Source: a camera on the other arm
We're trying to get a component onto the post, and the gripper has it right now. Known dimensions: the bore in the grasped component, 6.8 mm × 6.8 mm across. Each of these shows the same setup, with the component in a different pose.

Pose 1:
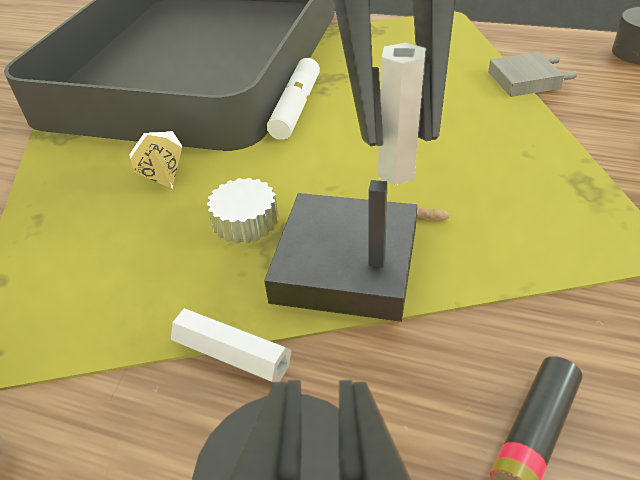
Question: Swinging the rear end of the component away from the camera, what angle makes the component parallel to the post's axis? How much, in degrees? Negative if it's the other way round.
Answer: -2
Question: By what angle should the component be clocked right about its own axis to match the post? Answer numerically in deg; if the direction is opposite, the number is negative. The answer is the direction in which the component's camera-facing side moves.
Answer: -3
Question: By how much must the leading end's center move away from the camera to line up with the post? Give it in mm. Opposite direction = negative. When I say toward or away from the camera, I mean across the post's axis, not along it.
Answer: -5.1
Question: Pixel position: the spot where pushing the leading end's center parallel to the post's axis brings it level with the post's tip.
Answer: (396, 177)
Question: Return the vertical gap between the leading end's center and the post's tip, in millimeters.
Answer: 2.1 mm

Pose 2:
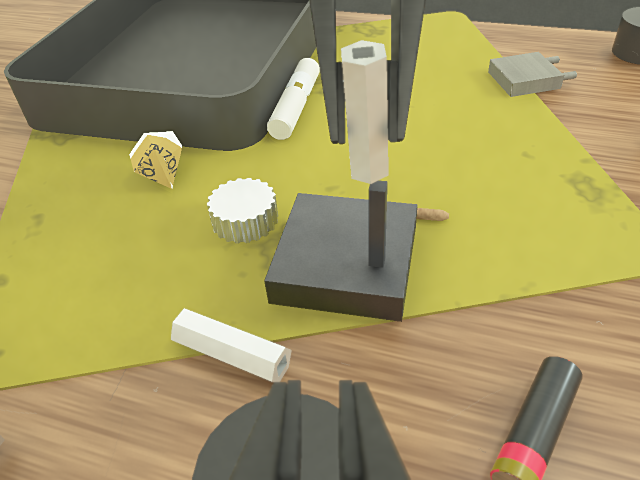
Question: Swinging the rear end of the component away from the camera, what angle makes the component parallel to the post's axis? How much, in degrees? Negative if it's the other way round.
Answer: +3
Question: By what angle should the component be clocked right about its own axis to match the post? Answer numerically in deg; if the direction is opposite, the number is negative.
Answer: -13
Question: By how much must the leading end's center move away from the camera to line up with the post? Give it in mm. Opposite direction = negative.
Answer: -0.7
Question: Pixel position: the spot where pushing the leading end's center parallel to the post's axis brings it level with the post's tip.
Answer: (369, 184)
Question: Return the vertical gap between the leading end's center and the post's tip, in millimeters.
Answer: 6.4 mm

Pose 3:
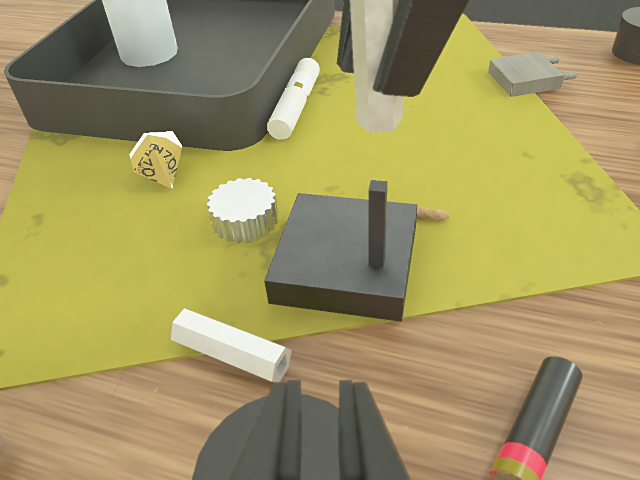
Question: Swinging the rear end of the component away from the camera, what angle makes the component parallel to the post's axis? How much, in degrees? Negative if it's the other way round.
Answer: -1
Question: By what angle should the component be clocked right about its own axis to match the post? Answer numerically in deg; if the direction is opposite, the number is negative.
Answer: +18
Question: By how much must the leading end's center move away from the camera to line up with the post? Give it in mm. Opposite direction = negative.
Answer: +1.4
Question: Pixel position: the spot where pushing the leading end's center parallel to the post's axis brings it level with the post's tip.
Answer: (378, 188)
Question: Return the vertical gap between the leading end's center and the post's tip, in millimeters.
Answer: 28.3 mm

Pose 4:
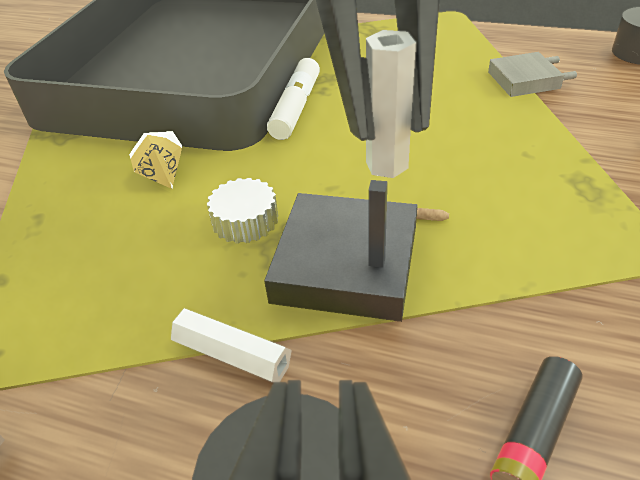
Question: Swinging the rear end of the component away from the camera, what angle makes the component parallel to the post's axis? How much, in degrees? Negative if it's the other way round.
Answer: 0
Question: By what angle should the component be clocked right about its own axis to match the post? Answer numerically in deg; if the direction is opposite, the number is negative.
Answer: -25
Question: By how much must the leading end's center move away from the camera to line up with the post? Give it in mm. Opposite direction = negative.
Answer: +0.5
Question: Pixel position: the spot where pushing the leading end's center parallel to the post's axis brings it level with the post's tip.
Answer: (386, 186)
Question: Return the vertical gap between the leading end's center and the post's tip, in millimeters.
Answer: 9.5 mm

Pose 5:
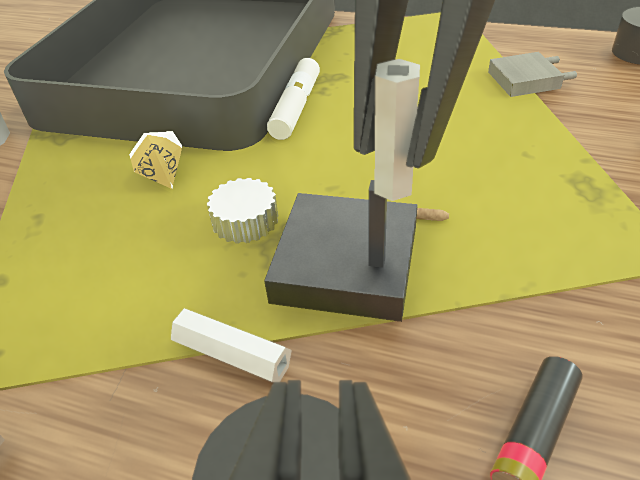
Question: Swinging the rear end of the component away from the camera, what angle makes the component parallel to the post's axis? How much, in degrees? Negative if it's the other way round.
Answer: 0
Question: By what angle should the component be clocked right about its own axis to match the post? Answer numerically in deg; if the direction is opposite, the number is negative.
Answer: -4
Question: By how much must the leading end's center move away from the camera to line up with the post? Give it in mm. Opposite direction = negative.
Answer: +1.5
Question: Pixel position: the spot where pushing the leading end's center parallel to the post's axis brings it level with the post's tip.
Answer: (393, 188)
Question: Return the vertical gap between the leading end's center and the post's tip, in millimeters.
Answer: 0.1 mm

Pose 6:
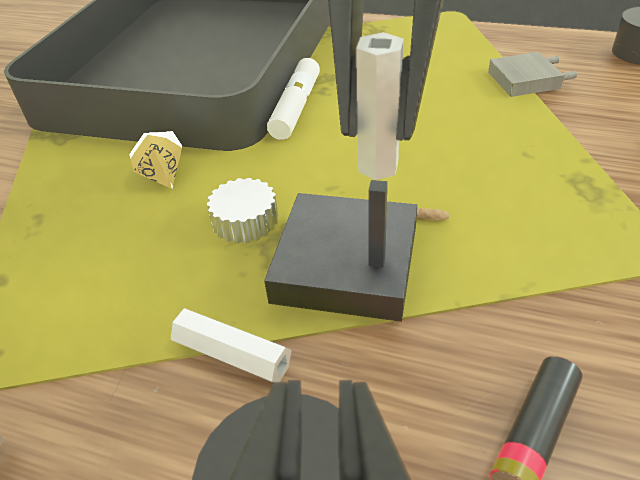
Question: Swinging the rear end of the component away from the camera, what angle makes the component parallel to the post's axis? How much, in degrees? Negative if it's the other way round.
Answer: 0
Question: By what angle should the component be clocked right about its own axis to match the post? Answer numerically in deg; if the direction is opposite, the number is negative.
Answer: 0
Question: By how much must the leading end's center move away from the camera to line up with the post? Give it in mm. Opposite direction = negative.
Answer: 0.0
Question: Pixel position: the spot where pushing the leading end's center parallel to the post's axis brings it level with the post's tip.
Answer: (378, 185)
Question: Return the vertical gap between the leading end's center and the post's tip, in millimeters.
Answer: 8.3 mm

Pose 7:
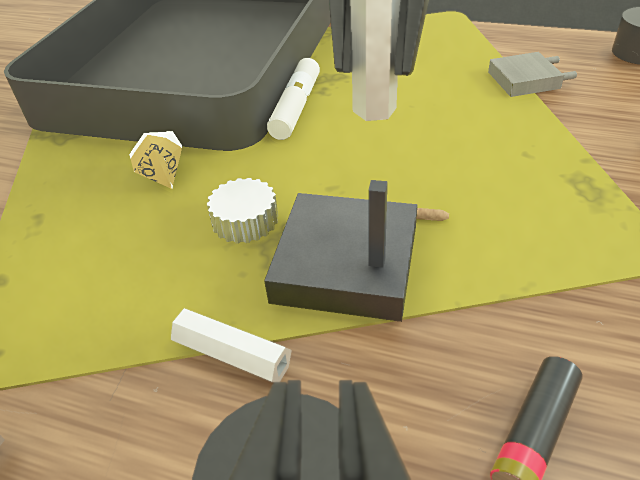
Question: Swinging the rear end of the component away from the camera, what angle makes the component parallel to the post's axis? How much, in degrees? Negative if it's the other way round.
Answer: 0
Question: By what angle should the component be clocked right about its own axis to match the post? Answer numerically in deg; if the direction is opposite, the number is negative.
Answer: +14
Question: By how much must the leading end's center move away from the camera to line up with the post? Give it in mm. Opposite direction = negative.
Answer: -9.5
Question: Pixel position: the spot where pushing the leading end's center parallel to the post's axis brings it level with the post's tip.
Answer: (374, 170)
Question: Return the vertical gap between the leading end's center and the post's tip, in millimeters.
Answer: 26.1 mm

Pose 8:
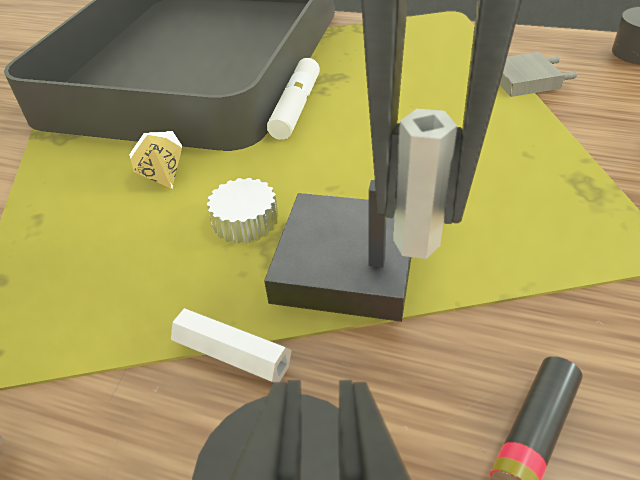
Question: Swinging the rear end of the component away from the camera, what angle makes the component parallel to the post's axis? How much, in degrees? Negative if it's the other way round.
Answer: +1
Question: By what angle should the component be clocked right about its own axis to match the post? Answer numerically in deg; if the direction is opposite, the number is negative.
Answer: -29
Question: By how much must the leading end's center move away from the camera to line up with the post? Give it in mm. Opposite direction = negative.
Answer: +30.2
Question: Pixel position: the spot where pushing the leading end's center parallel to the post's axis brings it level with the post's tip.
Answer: (416, 244)
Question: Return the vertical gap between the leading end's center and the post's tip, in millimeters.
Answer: 0.4 mm
